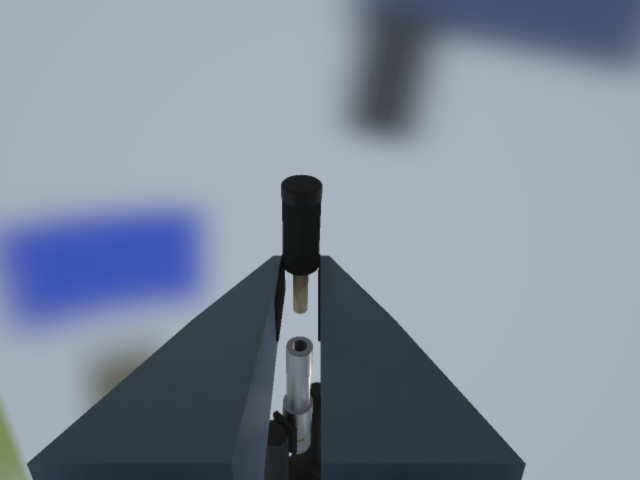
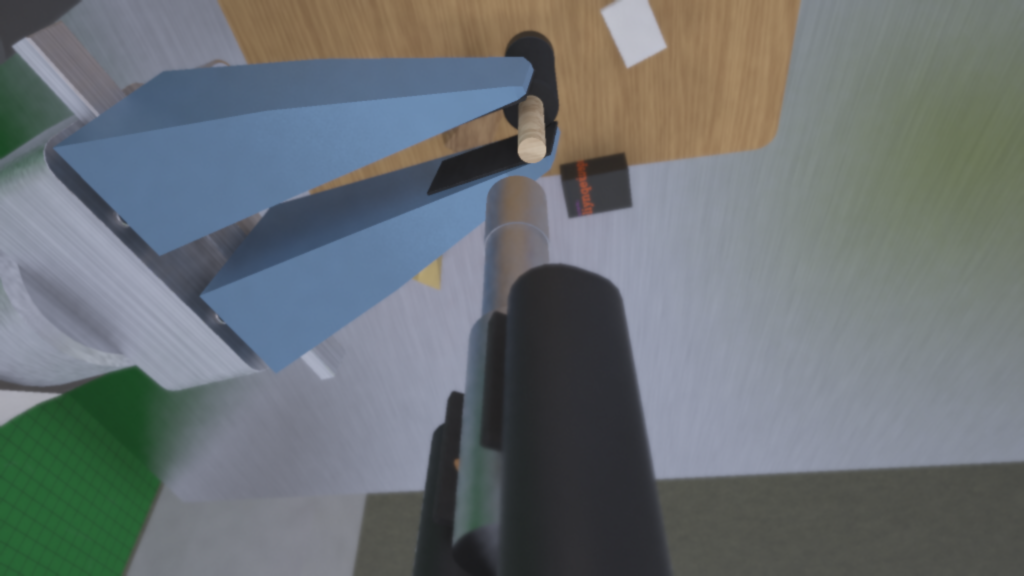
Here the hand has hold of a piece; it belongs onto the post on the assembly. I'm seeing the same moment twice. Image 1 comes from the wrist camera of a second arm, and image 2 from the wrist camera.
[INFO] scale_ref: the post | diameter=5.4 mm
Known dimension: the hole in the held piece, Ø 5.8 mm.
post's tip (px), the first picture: (300, 308)
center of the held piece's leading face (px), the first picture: (299, 345)
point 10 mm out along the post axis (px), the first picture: (300, 328)
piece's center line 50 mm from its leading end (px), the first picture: (297, 424)
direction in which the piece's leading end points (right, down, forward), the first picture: [0.05, -0.83, -0.56]
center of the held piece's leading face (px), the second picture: (516, 201)
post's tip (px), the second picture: (531, 150)
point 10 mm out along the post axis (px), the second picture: (532, 176)
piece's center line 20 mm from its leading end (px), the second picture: (517, 273)
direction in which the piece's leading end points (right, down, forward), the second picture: [0.00, -0.66, 0.75]
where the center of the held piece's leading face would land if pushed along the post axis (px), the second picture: (517, 156)
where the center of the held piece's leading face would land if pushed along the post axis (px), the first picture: (300, 314)

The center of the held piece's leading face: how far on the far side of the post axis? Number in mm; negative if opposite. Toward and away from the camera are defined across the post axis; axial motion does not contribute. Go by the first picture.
-3.1

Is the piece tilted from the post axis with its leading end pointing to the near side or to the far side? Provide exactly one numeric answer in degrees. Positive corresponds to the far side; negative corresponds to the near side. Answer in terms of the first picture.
-0.3

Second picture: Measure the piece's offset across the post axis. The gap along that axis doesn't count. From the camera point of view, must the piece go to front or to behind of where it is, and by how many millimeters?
To front, 1.2 mm
